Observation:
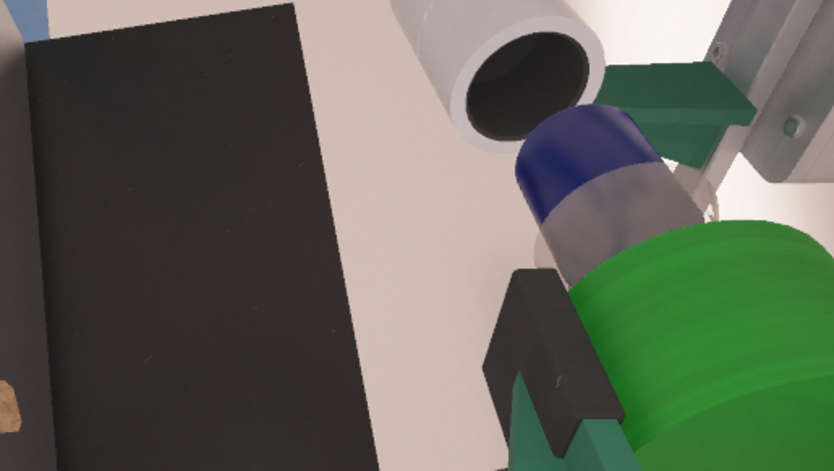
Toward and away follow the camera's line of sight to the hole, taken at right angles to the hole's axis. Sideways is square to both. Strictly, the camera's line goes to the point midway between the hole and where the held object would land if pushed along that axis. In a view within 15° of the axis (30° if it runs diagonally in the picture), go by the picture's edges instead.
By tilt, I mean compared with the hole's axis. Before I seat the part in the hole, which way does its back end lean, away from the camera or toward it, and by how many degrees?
Toward the camera, by 4 degrees.

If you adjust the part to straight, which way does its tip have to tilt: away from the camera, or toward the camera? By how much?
Toward the camera, 4 degrees

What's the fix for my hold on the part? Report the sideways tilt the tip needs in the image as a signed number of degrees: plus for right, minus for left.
-2°

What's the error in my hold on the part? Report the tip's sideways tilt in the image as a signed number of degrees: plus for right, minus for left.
2°

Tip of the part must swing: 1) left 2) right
1
